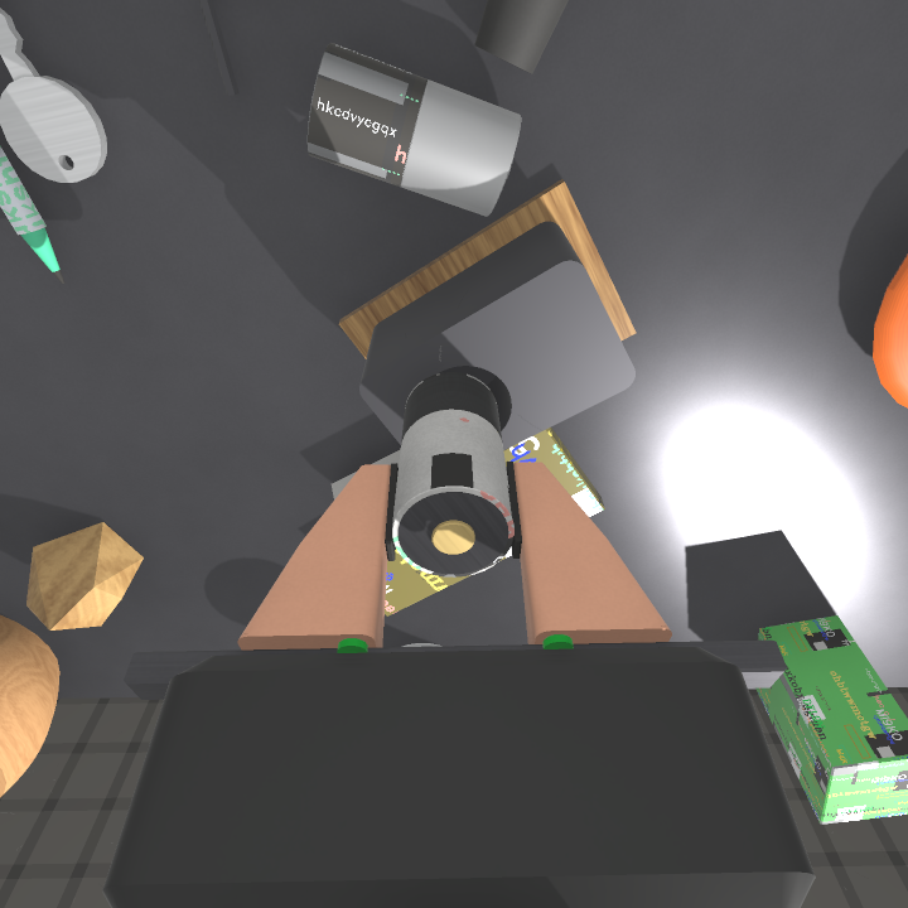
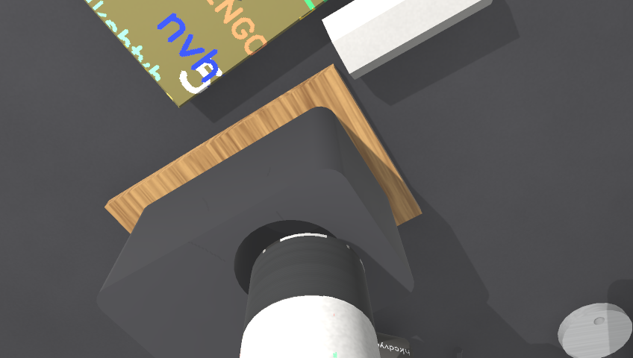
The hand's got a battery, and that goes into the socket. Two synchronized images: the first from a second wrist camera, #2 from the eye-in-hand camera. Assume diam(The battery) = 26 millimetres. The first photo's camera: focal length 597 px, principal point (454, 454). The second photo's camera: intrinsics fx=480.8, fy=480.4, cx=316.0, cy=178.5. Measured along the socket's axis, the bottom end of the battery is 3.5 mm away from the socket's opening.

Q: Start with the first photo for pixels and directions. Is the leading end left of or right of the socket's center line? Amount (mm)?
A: Left, 3.9 mm
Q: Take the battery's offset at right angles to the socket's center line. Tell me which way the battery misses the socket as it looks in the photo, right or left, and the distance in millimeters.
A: Left, 3.9 millimeters
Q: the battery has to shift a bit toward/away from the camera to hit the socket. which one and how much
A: away, 0.6 mm
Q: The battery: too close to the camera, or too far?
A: Too close
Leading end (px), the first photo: (451, 413)
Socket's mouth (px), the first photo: (464, 408)
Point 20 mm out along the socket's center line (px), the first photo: (467, 447)
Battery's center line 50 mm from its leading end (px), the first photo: (453, 535)
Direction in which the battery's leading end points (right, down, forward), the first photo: [-0.01, -0.57, 0.82]
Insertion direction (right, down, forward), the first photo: [-0.01, -0.57, 0.82]
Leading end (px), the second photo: (308, 278)
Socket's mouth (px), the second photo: (291, 267)
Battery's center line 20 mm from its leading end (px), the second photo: (309, 347)
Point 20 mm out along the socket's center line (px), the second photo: (289, 332)
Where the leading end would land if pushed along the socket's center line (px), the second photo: (308, 269)
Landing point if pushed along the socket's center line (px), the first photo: (451, 406)
